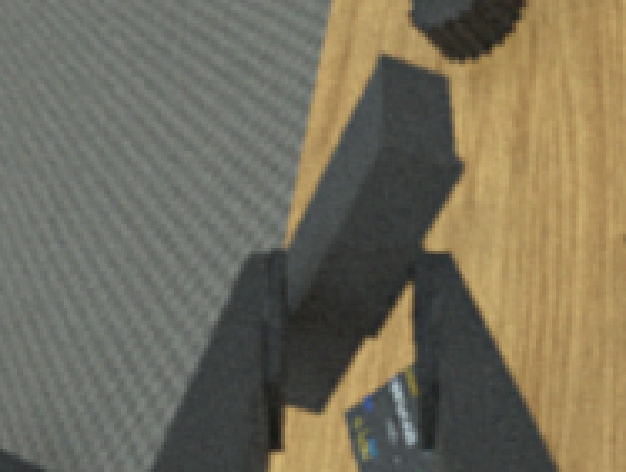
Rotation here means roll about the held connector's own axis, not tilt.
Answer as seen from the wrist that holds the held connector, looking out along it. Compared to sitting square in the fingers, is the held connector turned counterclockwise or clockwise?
Clockwise
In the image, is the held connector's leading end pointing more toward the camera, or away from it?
Away
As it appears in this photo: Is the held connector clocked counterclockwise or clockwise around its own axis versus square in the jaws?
Clockwise
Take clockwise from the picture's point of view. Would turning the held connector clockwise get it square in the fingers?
No
